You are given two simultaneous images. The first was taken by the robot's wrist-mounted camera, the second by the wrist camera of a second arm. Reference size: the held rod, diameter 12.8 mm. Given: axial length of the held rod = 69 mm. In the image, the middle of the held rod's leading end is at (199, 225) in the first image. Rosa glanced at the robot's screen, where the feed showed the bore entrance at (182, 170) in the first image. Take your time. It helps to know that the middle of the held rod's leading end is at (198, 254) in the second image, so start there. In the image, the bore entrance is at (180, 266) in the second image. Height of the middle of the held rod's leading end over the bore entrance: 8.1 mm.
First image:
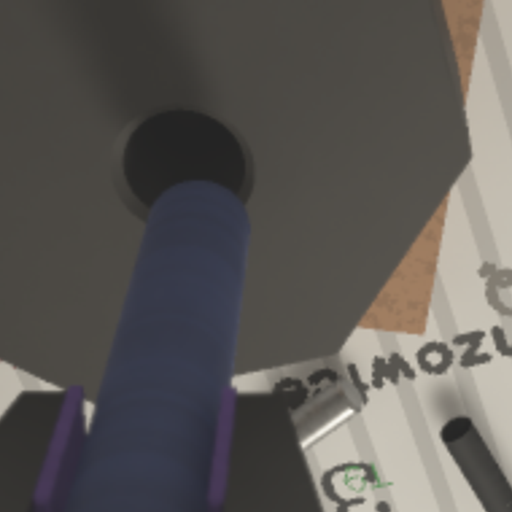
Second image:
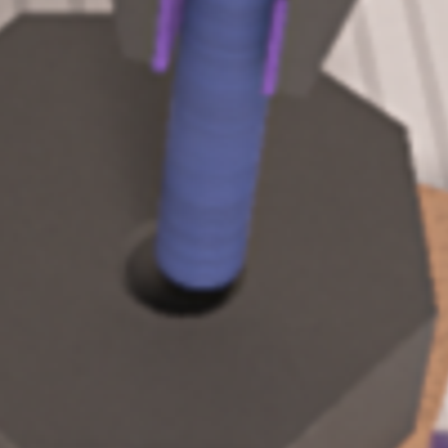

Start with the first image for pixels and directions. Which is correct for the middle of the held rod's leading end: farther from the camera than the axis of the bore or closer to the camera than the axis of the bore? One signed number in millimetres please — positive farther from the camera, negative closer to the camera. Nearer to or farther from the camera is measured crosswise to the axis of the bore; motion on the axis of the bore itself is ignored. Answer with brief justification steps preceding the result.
The first image: leading end at (199, 225), bore at (182, 170)
The second image: leading end at (198, 254), bore at (180, 266)
Let g be the gap along the axis, d the offset away from the first image's camera, and s the offset to the right in the first image
s ≈ 3.8 mm
In the first image it looks 6.0 mm out along the axis: 0.47 g + 0.88 d - 0.02 s = 6.0
In the second image it looks 1.9 mm out along the axis: 0.61 g - 0.72 d - 0.33 s = 1.9
Solving: g = 8.2 mm, d = 2.5 mm
Final answer: 2.5
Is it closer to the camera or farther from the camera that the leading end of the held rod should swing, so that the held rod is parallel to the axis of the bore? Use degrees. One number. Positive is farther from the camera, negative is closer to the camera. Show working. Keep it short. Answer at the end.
Leading end at (199, 225)
50 mm back along its center line: (148, 477)
If it were straight, that would be at (134, 499)
The difference has a component of 24.8 px closer to the camera
At about 8.85 px/mm, that's 24.8 / 8.85 = 2.8 mm
Its rear end leans asin(2.8 / 50) = 3° that way, so its leading end points farther from the camera
Final answer: -3
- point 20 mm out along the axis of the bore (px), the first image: (160, 249)
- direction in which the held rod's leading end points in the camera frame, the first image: [0.00, -0.33, 0.94]
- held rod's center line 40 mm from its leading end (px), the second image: (225, 56)
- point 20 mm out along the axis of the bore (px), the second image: (186, 178)
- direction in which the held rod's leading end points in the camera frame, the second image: [-0.02, 0.77, 0.64]
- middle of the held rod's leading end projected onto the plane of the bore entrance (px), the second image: (196, 289)
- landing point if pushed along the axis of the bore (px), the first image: (206, 194)
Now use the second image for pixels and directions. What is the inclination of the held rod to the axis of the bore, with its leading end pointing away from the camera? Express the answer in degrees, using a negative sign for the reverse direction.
-3
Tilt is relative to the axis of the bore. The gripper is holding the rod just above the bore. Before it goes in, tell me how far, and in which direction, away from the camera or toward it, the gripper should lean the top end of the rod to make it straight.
3 degrees, toward the camera
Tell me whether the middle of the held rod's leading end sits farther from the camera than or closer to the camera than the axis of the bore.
closer
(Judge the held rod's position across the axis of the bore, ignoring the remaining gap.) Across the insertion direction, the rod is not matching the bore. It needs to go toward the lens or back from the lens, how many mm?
Back from the lens, 3.9 mm.
